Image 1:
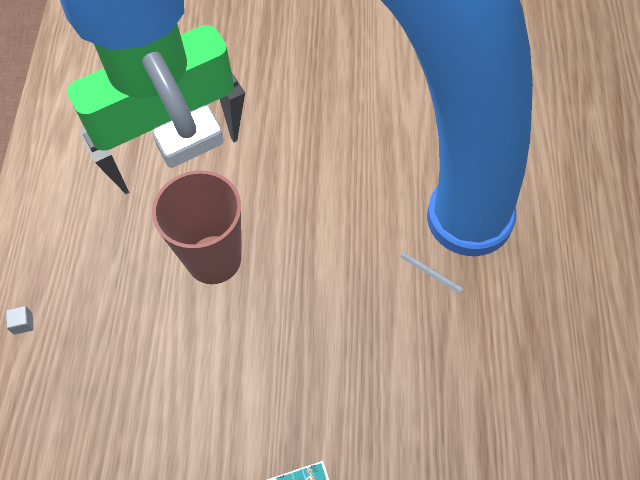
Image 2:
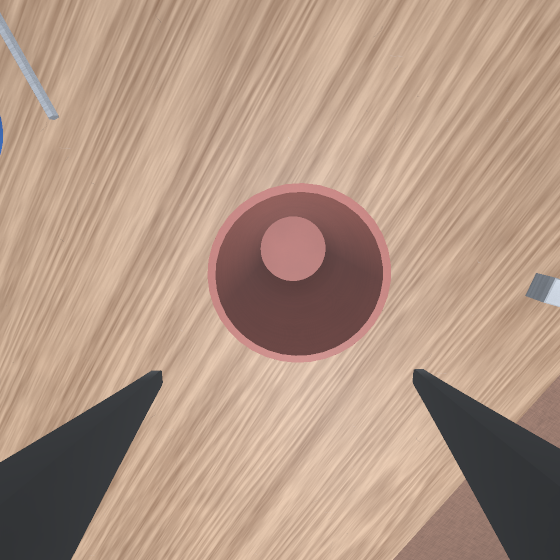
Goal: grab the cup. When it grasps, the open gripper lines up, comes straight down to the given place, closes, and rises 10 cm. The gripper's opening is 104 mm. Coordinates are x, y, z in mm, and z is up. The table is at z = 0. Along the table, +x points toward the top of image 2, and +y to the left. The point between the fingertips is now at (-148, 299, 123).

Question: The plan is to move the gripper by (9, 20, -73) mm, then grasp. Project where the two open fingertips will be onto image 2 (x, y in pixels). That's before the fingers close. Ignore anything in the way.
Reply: (174, 303) and (337, 302)

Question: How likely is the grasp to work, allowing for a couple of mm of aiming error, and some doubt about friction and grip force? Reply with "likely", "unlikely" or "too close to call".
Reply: unlikely

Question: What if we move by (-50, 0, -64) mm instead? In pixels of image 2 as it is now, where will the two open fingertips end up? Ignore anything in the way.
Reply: (206, 393) and (365, 393)

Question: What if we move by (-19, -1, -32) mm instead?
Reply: (191, 376) and (387, 375)

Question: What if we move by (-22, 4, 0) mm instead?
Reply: (158, 422) and (399, 422)

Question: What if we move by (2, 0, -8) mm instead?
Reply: (168, 363) and (406, 362)
